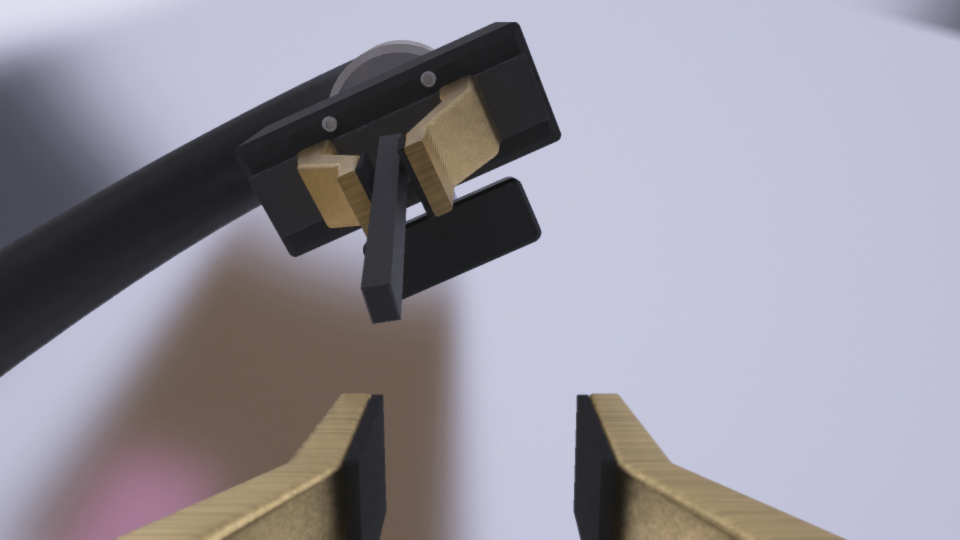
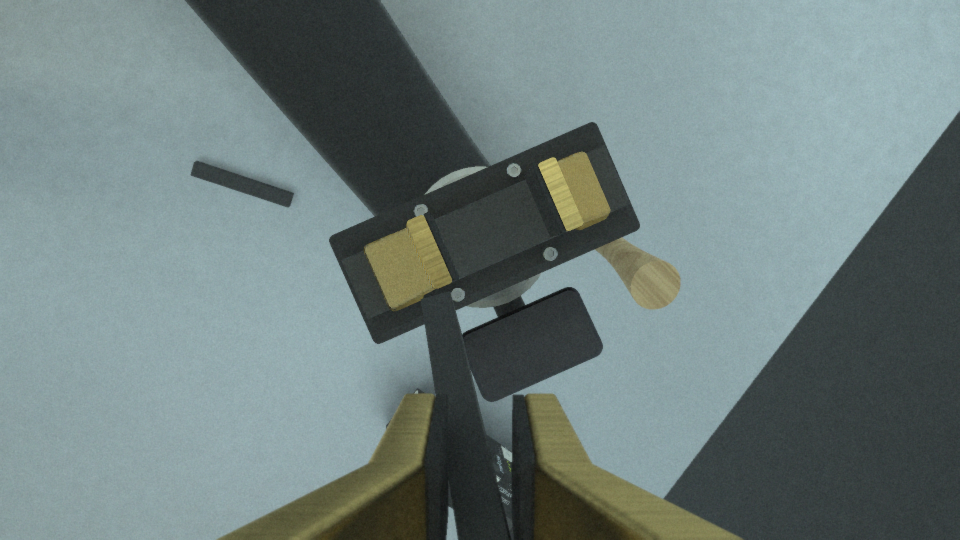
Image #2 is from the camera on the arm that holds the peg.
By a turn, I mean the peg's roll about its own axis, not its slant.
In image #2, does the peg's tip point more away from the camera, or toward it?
Away

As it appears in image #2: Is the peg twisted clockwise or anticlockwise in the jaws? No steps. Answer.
Anticlockwise

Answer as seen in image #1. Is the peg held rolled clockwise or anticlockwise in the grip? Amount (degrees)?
Clockwise, 13°
